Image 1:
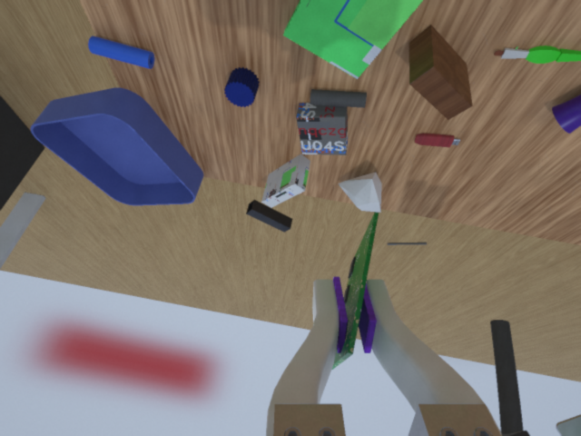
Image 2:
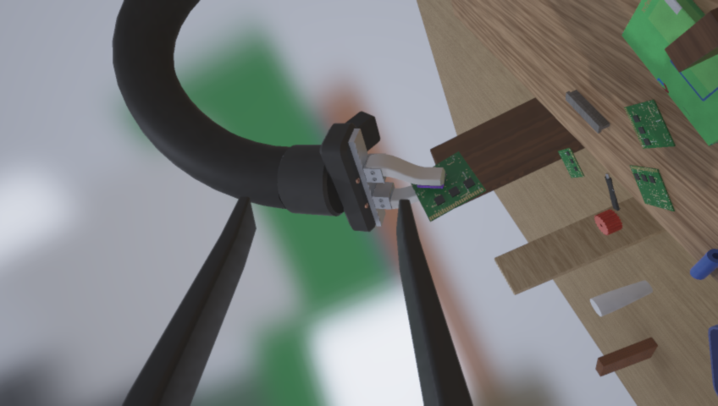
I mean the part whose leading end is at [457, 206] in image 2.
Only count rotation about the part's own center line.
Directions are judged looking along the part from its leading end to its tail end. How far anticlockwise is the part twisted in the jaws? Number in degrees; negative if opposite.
16
